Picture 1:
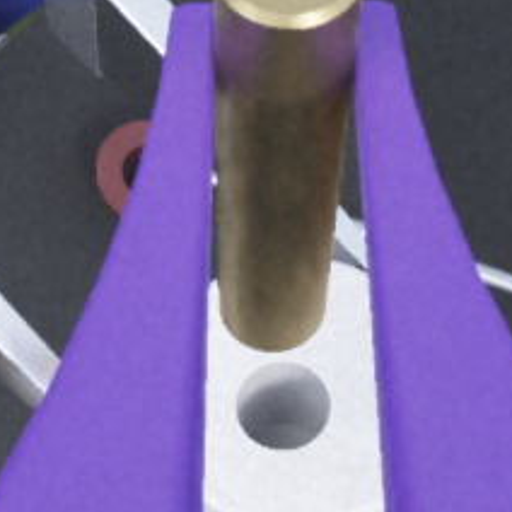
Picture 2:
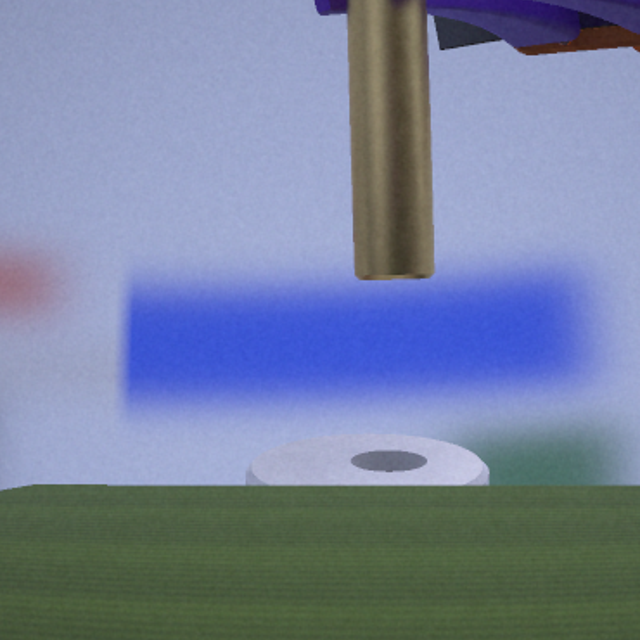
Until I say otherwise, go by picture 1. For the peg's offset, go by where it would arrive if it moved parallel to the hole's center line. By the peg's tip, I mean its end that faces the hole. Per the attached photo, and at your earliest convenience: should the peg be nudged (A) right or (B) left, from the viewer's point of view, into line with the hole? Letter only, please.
A
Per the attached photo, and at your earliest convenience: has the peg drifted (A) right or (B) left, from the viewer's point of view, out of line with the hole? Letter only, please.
B
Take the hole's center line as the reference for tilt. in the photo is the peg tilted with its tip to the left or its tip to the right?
left
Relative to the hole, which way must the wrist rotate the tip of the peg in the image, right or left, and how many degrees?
Right, 2 degrees
